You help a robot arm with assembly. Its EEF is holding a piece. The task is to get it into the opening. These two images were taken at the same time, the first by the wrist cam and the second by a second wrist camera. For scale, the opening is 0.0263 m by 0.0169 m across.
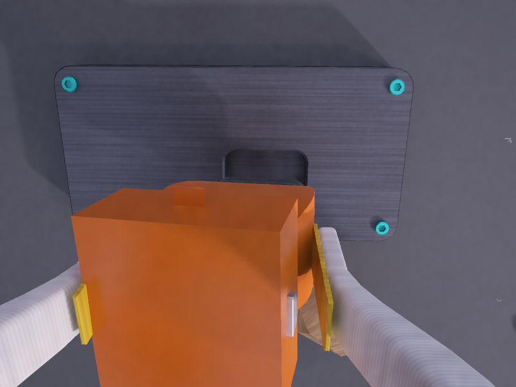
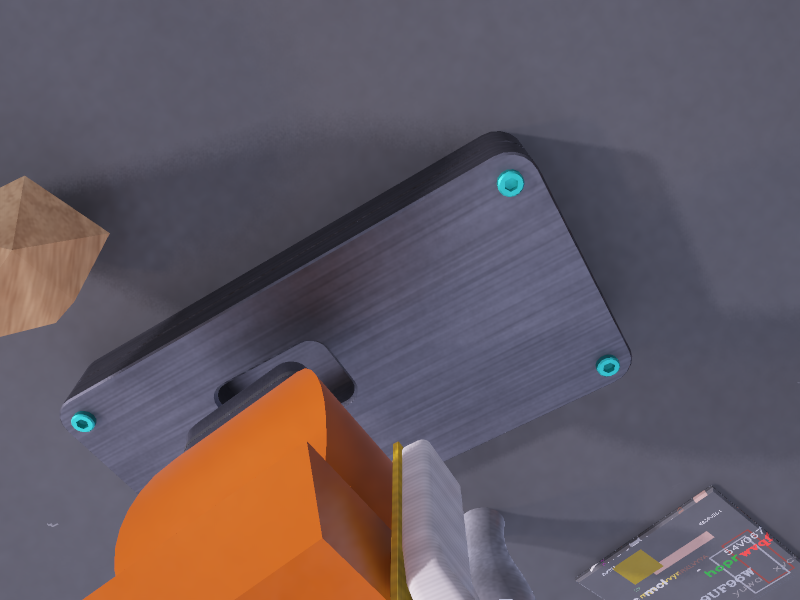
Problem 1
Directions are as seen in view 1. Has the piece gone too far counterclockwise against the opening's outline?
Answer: Yes
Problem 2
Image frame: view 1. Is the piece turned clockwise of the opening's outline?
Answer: No.
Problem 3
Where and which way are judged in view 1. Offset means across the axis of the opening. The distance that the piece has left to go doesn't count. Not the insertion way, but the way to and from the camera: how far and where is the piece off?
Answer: 4.5 mm too far from the camera
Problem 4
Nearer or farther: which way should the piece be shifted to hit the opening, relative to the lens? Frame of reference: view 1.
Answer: Nearer
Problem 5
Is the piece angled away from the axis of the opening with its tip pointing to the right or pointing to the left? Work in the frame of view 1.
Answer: Right
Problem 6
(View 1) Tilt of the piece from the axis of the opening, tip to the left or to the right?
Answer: Right
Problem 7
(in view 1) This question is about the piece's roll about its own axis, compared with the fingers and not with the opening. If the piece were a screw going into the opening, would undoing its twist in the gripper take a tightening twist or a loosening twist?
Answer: It would take a tightening twist of 2 degrees.
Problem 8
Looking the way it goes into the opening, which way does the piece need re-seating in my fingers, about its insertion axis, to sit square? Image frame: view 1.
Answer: Clockwise
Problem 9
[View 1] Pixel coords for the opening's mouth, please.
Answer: [264, 176]
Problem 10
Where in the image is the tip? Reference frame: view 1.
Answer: [262, 203]
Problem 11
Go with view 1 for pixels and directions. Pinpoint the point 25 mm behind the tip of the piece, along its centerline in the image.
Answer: [237, 237]
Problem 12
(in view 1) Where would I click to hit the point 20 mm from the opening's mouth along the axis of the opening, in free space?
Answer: [263, 196]
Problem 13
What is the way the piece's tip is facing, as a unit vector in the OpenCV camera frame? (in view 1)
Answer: [0.25, -0.30, 0.92]
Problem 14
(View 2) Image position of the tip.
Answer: [264, 422]
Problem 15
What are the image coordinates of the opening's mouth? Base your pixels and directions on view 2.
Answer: [286, 394]
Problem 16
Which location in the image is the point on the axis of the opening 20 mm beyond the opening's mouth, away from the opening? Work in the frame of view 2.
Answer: [272, 462]
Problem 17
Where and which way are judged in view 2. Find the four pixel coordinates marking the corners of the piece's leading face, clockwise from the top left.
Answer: [182, 433], [292, 354], [343, 411], [238, 485]
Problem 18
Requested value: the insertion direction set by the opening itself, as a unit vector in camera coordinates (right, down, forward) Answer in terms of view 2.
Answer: [-0.04, -0.48, 0.88]
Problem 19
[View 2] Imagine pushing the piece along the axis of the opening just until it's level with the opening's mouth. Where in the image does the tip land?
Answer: [274, 378]
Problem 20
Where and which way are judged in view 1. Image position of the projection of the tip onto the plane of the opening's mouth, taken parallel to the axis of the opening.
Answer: [263, 189]
